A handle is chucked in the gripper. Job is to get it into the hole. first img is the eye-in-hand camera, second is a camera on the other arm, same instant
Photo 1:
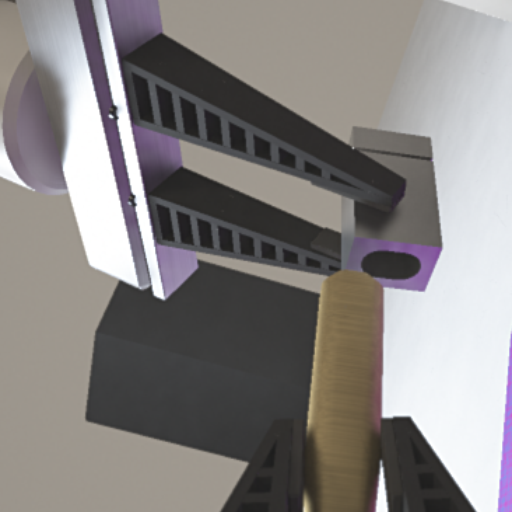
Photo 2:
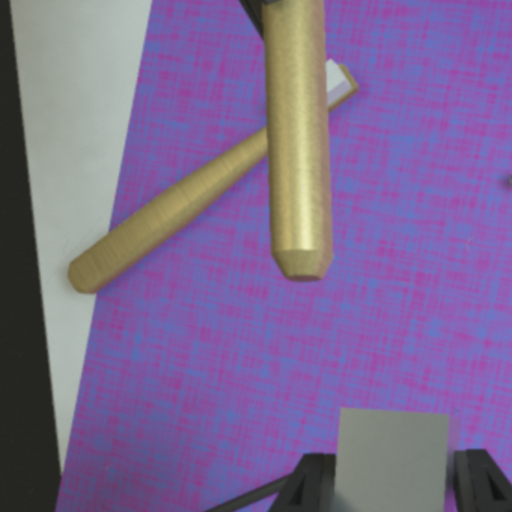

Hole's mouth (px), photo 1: [390, 265]
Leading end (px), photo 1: [353, 279]
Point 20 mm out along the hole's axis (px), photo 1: [393, 321]
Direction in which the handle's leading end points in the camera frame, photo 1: [0.07, -0.71, 0.70]
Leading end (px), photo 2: [303, 278]
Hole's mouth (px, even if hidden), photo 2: [404, 414]
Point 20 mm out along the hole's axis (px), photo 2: [410, 310]
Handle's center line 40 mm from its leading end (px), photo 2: [295, 62]
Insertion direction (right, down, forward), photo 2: [-0.07, 0.99, -0.12]
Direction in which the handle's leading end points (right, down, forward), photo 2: [0.04, 1.00, -0.07]
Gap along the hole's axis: 22.7 mm
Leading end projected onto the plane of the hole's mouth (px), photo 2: [293, 403]
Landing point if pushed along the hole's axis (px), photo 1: [352, 214]
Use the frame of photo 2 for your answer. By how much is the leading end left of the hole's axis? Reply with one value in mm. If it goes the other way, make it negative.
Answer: 20.5
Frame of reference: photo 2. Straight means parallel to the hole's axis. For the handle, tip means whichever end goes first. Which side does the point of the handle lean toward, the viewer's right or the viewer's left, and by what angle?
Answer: The viewer's right, 6°
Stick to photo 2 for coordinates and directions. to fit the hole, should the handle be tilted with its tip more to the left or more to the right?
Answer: left
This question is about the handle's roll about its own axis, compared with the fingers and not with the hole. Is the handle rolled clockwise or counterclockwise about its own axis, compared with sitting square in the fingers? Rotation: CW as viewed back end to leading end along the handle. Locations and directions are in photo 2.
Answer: Clockwise
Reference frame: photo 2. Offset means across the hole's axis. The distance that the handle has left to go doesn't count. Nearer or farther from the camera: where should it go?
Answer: farther
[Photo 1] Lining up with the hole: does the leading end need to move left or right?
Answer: Right
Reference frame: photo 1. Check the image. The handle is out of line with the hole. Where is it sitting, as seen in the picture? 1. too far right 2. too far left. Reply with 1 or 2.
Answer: 2
